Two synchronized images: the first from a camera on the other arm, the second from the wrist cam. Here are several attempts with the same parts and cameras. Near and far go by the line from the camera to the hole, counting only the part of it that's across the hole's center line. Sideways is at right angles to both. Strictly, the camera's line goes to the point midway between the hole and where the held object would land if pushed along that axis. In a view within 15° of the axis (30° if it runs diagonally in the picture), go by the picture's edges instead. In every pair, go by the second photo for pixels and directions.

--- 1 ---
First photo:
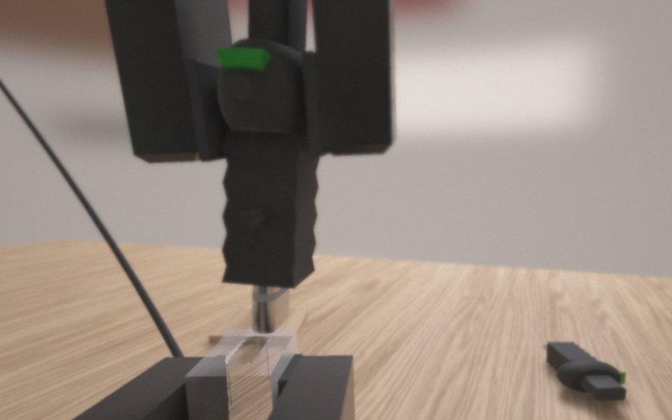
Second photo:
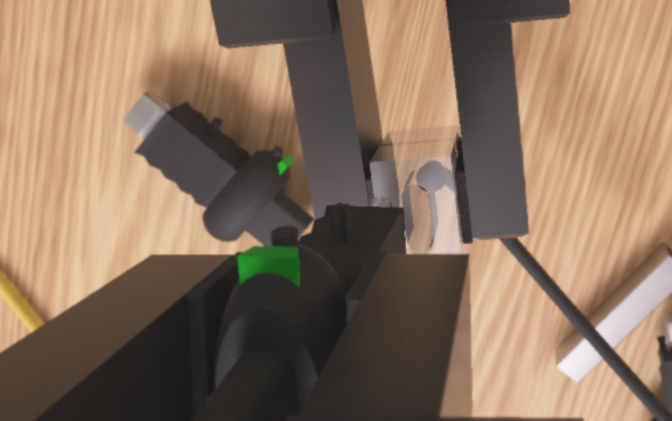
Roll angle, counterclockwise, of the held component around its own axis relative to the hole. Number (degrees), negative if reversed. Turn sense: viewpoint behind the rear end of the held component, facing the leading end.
-4
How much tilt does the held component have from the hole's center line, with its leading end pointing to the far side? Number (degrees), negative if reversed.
-3
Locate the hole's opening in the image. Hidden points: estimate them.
(417, 219)

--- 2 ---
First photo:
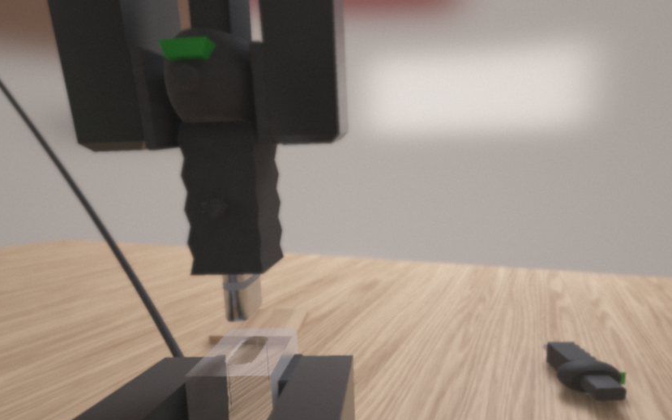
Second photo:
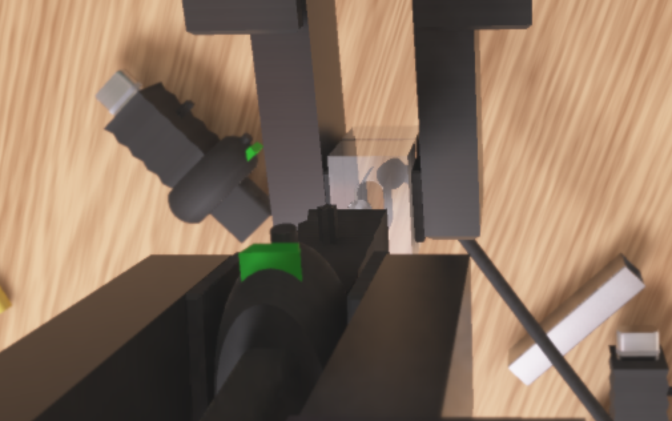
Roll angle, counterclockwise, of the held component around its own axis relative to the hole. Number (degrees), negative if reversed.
0
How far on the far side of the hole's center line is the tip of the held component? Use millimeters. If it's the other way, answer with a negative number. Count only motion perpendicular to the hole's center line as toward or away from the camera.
0.0
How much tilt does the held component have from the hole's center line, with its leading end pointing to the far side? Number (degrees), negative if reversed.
0
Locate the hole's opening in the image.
(370, 215)

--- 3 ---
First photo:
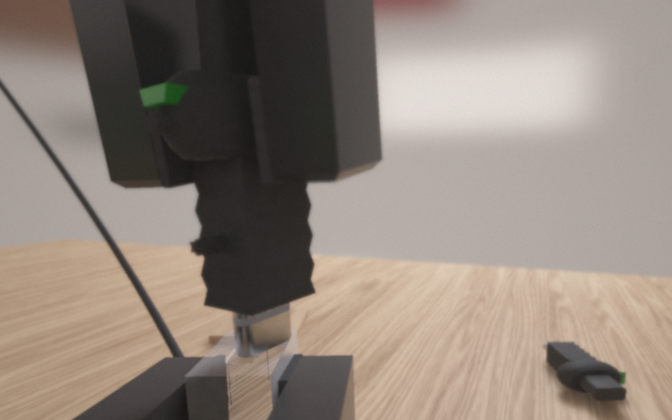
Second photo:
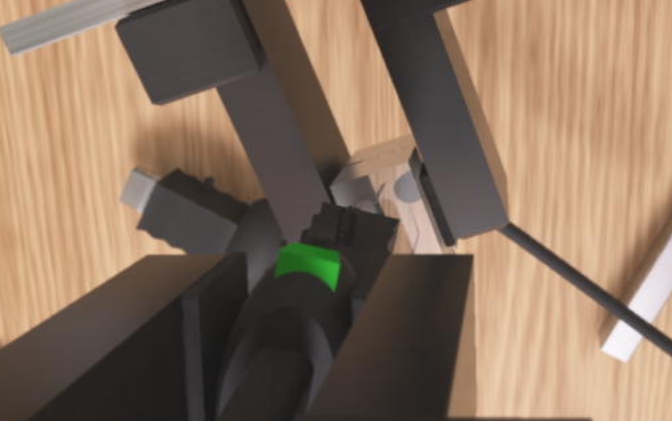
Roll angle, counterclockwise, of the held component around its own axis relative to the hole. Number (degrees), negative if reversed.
-32
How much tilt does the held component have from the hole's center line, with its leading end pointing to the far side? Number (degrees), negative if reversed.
0
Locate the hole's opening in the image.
(391, 233)

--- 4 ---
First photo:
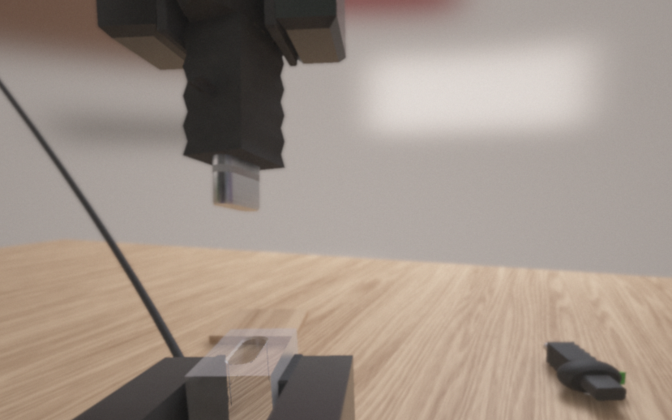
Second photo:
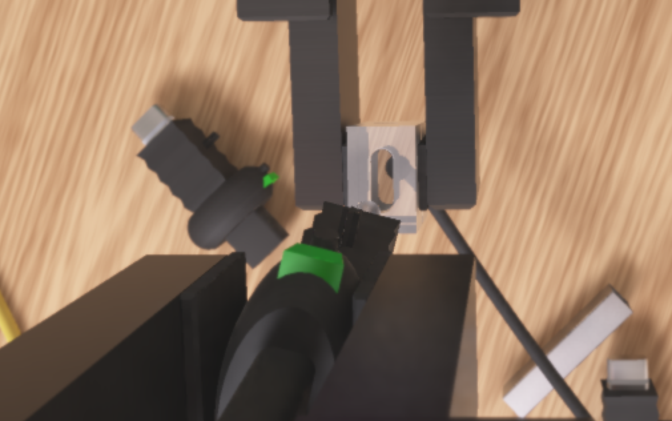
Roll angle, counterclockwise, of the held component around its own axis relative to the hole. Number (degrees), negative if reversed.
-16
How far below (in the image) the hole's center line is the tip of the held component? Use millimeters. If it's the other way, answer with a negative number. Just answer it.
5.8
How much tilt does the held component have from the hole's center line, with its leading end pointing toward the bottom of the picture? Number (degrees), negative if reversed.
-12
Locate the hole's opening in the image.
(381, 180)

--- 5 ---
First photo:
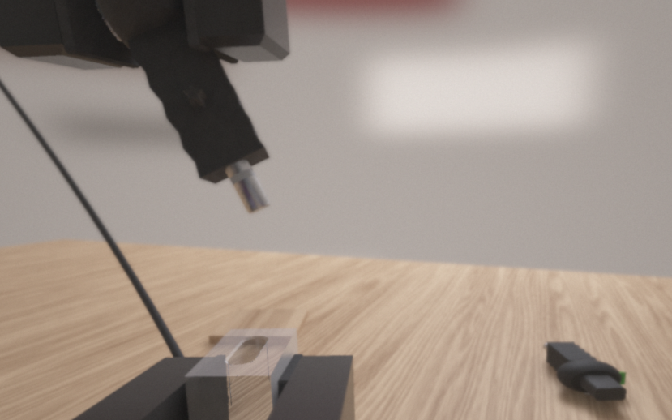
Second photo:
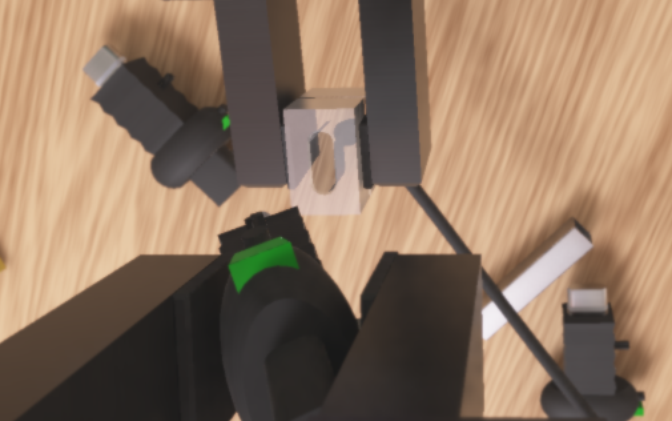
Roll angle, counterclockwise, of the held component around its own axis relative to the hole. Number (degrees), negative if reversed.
12
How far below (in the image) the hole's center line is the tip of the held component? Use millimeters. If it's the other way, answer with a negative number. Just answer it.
6.1
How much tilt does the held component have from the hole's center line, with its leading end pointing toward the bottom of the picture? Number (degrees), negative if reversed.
2
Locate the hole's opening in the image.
(322, 162)

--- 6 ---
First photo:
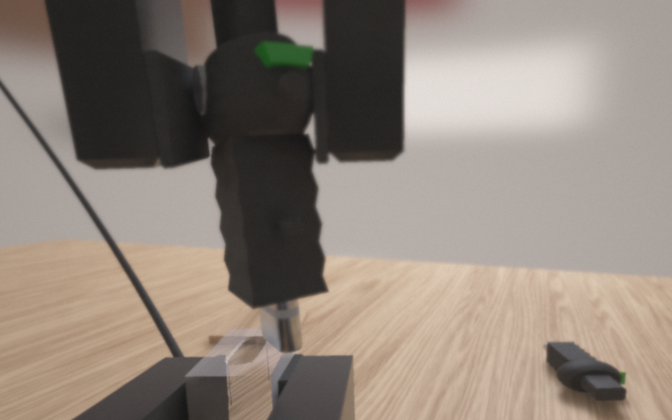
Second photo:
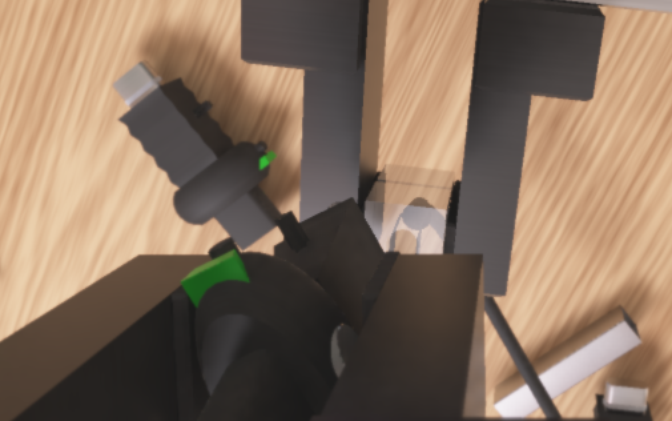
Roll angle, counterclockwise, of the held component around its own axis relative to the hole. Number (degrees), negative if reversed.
33
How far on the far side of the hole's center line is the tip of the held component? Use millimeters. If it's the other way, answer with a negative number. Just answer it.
-4.8
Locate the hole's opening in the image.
(400, 264)
